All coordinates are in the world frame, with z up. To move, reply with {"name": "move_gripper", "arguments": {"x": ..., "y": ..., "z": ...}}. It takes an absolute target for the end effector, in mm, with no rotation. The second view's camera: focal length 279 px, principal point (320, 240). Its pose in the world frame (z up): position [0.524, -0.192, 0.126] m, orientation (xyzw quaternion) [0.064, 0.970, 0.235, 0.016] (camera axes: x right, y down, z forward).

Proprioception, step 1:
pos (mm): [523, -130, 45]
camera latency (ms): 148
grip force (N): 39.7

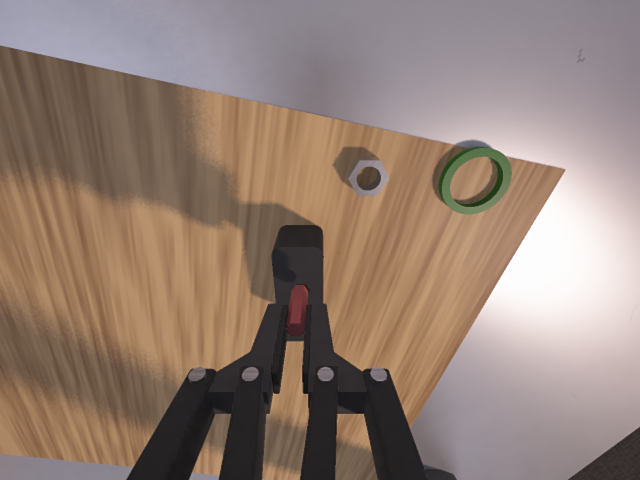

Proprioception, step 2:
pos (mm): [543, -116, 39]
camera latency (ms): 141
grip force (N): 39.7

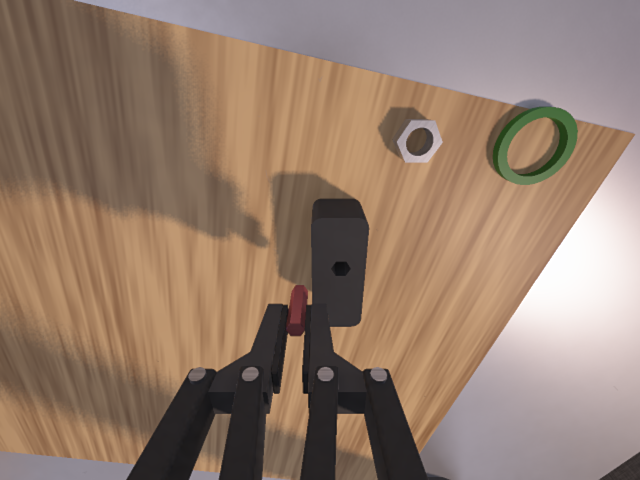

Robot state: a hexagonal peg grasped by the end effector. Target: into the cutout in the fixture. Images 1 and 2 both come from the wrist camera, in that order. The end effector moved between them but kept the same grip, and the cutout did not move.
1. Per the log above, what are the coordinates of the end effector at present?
[543, -116, 39]
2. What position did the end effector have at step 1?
[523, -130, 45]
